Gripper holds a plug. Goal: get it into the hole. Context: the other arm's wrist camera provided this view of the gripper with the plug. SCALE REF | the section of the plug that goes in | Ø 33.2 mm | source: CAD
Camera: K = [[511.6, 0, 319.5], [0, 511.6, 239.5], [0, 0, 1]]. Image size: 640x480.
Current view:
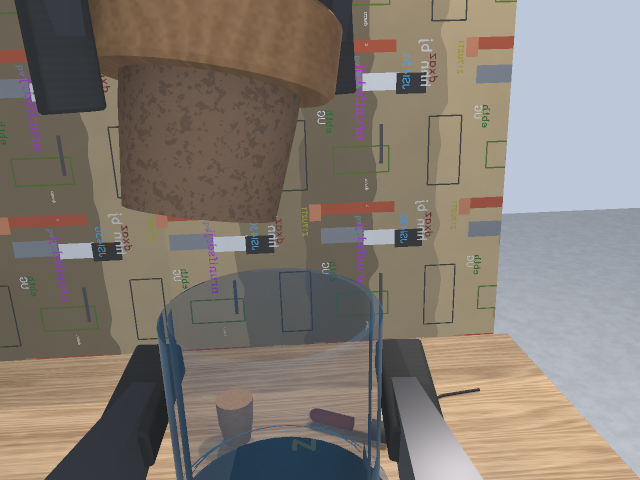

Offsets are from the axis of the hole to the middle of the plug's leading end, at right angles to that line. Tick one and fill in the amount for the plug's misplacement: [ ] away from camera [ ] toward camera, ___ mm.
Away from camera, 21.4 mm

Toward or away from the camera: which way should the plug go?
Toward the camera

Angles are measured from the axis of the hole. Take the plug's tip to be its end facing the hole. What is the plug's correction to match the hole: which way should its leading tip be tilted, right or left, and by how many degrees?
Right, 10 degrees

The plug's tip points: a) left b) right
a

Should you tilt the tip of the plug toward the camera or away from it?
away

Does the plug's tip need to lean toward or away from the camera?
It needs to lean away from the camera.

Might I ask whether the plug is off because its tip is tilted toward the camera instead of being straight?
Yes

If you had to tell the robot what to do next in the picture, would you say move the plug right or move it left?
I'd say move it right.
